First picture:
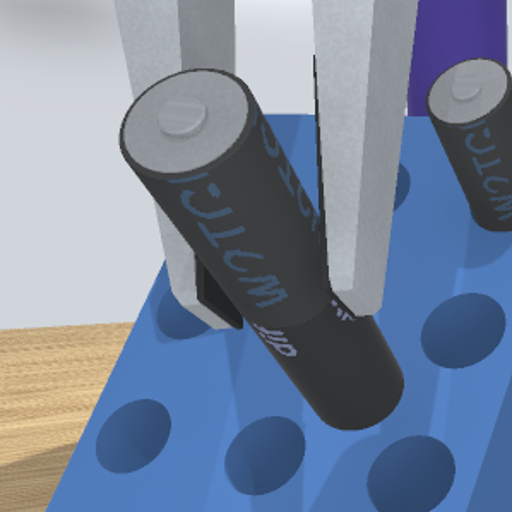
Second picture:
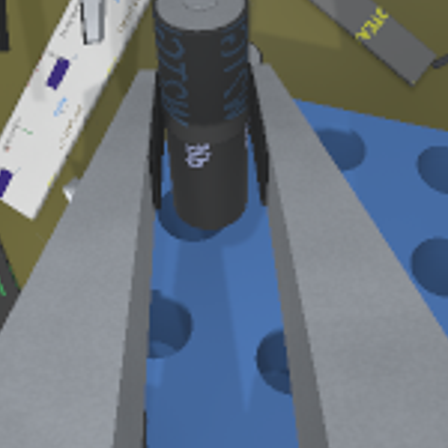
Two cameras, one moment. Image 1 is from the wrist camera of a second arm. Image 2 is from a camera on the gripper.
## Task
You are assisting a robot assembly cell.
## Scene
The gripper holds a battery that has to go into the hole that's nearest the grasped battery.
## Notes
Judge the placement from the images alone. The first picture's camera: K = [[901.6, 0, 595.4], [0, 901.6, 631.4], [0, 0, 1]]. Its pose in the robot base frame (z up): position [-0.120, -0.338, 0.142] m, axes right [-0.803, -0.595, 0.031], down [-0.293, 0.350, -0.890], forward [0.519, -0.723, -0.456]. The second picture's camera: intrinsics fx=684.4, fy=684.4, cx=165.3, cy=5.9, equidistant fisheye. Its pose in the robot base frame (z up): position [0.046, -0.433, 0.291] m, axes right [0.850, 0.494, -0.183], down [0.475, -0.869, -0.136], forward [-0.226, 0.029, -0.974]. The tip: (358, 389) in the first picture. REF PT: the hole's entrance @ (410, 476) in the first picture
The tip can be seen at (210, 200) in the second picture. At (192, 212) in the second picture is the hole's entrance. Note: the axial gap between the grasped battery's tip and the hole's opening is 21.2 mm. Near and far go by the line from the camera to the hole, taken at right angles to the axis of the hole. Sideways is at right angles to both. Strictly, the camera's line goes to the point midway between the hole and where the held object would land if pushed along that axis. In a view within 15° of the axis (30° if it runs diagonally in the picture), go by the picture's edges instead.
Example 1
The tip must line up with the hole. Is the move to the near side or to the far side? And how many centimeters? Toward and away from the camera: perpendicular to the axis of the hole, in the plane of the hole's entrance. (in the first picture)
Near side, 1.06 cm

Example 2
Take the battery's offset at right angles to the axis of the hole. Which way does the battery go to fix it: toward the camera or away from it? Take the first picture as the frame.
Toward the camera, 10.6 mm.

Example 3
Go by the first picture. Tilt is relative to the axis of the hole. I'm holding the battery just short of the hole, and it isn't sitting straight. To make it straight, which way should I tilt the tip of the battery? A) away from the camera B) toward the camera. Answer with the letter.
B

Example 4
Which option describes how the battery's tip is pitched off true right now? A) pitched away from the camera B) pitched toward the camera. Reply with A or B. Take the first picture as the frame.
A

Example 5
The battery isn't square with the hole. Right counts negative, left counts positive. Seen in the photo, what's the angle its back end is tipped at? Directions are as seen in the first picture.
-4°

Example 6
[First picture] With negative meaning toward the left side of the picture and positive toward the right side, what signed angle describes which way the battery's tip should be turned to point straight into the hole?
+4°
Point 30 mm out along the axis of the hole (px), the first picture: (351, 406)
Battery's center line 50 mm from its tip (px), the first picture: (250, 221)
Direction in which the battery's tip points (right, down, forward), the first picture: [0.11, 0.31, 0.94]
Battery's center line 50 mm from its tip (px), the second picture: (204, 71)
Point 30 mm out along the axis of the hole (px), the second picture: (198, 152)
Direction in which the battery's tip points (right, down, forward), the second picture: [0.07, 0.80, 0.59]
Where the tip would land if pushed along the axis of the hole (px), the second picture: (204, 240)
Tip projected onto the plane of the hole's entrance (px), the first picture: (398, 440)

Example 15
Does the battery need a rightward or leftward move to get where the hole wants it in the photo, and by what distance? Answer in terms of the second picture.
Leftward, 5.0 mm

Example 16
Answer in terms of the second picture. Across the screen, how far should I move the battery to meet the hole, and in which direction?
5.0 mm to the left

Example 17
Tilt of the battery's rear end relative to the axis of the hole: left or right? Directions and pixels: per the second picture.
Left

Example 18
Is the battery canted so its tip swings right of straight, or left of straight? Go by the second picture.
Right
